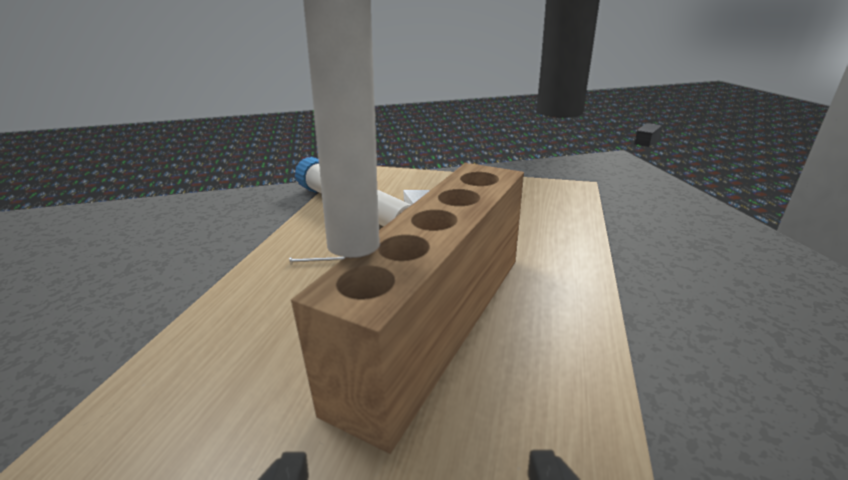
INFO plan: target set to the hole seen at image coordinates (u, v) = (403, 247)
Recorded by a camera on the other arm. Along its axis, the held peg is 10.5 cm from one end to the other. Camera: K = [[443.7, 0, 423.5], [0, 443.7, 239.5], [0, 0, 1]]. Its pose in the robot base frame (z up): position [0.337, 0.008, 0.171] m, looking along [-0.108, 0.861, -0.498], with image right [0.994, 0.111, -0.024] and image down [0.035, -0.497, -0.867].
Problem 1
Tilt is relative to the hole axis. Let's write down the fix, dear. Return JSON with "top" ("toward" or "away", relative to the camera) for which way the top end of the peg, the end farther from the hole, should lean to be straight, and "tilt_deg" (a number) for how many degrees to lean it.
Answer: {"top": "toward", "tilt_deg": 2}

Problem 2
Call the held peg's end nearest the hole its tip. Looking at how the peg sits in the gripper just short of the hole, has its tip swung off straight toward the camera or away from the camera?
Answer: Its tip has swung 2° toward the camera.

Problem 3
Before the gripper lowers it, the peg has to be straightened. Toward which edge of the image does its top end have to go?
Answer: Left

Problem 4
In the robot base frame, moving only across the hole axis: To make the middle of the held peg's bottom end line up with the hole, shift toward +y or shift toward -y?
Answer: +y

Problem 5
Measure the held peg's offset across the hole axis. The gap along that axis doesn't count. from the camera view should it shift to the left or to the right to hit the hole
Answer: to the right

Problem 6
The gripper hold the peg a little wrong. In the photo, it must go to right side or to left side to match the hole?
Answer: Right side

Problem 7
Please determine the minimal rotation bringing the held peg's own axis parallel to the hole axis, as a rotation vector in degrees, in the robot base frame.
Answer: [3, -2, 0]

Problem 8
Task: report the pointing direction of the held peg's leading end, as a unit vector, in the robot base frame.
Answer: [-0.03, -0.05, -1.00]
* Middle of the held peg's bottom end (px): (353, 244)
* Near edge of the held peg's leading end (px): (353, 257)
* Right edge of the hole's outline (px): (429, 244)
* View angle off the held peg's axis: 63°
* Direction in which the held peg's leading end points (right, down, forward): [-0.01, 0.89, 0.45]
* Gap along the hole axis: 3 mm
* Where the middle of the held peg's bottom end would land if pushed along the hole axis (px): (354, 251)
